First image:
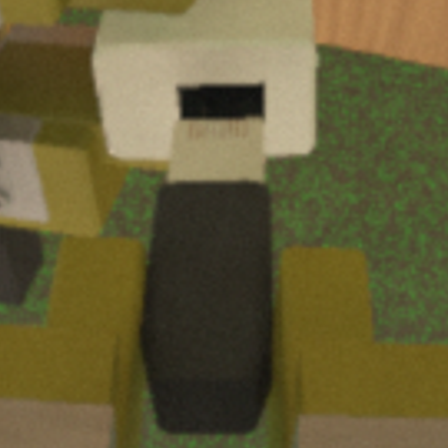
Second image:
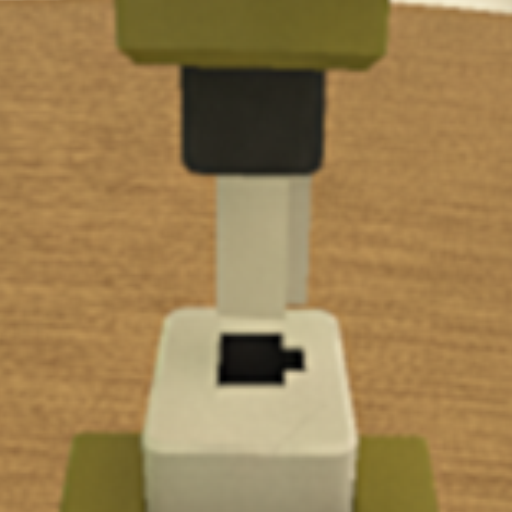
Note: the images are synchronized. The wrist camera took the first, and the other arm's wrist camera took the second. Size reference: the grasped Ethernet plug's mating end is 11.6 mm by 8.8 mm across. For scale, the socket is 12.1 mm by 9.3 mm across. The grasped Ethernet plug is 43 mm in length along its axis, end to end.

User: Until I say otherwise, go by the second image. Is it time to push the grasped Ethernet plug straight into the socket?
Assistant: Yes. It's lined up and straight, so guide it straight in.
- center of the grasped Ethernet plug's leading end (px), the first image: (220, 138)
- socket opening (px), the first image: (221, 104)
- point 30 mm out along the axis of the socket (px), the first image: (214, 264)
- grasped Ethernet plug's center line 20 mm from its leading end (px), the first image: (213, 247)
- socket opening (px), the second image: (251, 358)
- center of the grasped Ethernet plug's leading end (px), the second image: (251, 295)
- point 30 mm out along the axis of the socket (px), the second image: (254, 79)
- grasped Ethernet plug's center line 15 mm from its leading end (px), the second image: (252, 156)
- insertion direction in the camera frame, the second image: [-0.01, 0.82, 0.58]
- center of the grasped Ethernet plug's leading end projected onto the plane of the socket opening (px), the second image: (251, 358)
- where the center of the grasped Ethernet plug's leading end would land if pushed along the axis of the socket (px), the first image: (221, 104)
